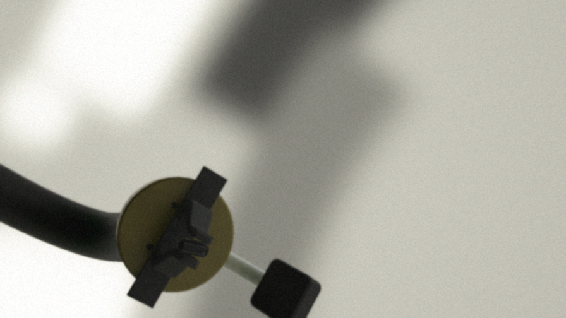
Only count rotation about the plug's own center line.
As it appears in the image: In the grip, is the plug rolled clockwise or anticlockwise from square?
anticlockwise
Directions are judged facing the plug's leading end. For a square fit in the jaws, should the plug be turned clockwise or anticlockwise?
clockwise
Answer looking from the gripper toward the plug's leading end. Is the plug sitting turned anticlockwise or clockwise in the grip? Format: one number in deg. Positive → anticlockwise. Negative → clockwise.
-15
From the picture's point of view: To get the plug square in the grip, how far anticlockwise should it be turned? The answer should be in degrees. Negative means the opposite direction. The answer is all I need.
-15
